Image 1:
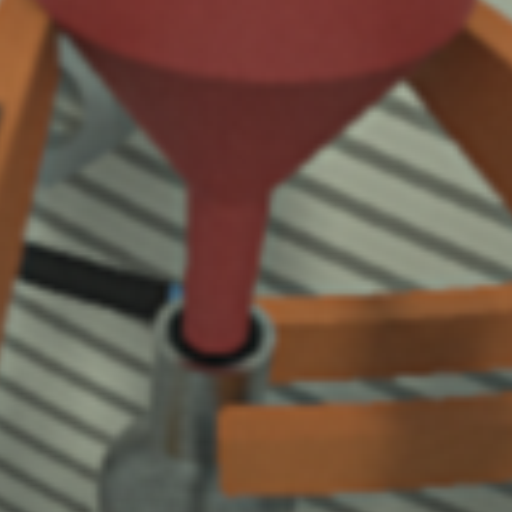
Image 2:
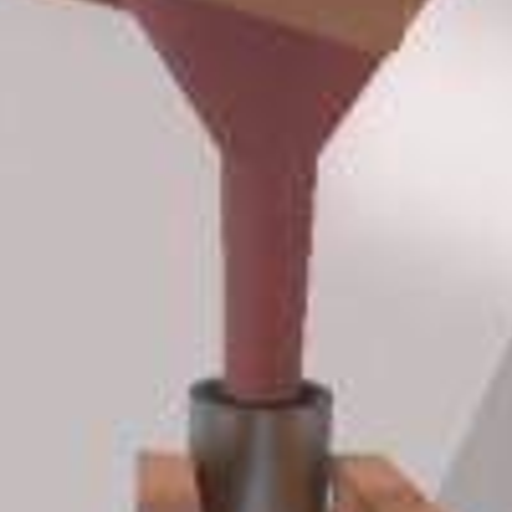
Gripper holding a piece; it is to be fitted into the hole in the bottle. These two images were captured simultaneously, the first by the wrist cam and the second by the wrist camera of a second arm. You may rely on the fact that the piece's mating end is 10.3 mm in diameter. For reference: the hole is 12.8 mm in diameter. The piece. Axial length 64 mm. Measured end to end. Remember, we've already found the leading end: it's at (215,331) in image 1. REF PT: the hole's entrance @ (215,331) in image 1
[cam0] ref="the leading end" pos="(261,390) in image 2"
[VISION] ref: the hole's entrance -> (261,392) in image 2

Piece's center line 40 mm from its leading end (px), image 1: (240,73)
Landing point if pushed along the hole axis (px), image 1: (215,331)
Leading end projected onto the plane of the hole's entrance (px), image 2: (261,392)
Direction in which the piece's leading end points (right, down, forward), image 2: [-0.02, 0.99, 0.16]
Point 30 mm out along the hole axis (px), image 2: (270,110)
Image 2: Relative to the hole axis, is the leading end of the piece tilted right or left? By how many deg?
0°
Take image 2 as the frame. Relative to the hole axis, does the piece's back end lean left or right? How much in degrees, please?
0°
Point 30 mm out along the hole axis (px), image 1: (233,148)
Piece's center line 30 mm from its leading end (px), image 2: (270,109)
